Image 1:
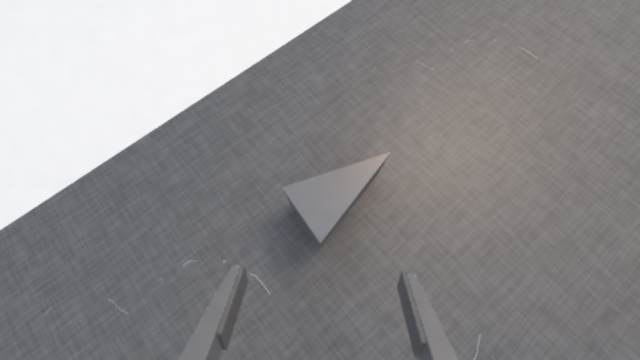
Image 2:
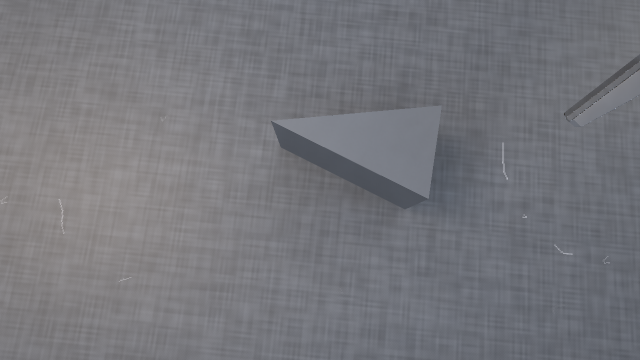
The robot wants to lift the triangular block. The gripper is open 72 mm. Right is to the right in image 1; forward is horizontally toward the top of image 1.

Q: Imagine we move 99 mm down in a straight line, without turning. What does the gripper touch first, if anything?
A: The table
